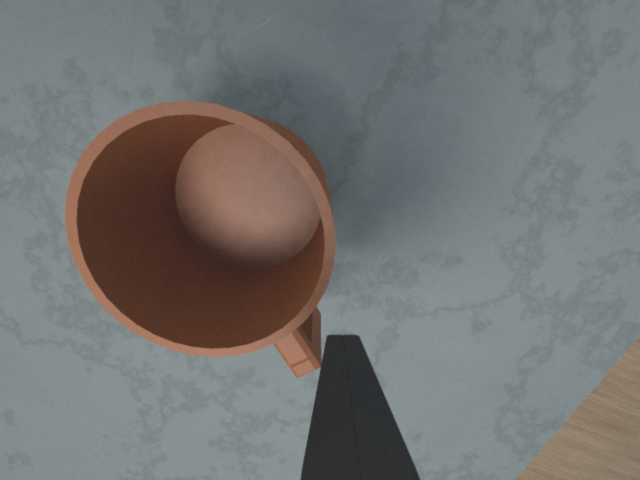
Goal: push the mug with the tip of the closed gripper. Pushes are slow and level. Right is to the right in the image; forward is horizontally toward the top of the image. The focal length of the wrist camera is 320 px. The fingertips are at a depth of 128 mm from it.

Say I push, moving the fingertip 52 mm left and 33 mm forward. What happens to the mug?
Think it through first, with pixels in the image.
The push goes from (342, 339) to (202, 261).
In the image, it goes mostly left.
The center of mass is at (243, 223). Projected to the push's height, it's at (222, 248).
The push's line passes below the center of mass.
Pushing left, below the center of mass, turns it clockwise.
Answer: It slides, and turns clockwise by about 25° (seen from above).

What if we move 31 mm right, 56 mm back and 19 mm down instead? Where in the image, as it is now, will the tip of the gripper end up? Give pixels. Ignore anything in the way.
(397, 410)

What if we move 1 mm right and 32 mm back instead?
(344, 403)

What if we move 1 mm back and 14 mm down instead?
(340, 320)

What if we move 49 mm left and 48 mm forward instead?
(206, 222)
